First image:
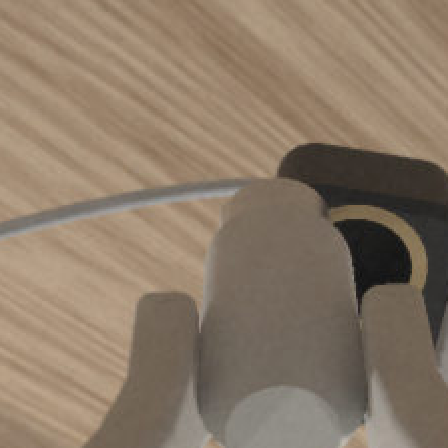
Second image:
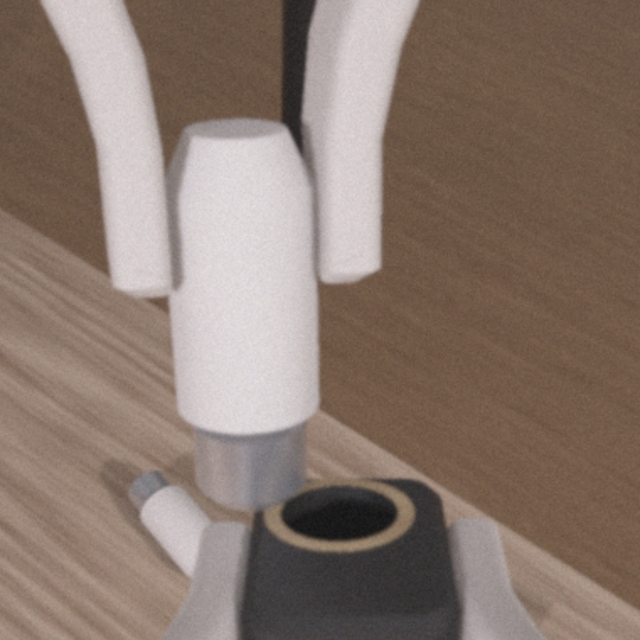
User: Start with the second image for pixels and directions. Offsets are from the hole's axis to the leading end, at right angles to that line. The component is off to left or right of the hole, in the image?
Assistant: Left

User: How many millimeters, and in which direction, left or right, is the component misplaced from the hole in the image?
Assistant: 12.1 mm, left

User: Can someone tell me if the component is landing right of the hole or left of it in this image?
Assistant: It's landing left of it.

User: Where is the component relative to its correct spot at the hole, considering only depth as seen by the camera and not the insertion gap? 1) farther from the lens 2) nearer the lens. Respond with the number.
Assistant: 1

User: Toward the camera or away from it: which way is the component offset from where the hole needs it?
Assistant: Away
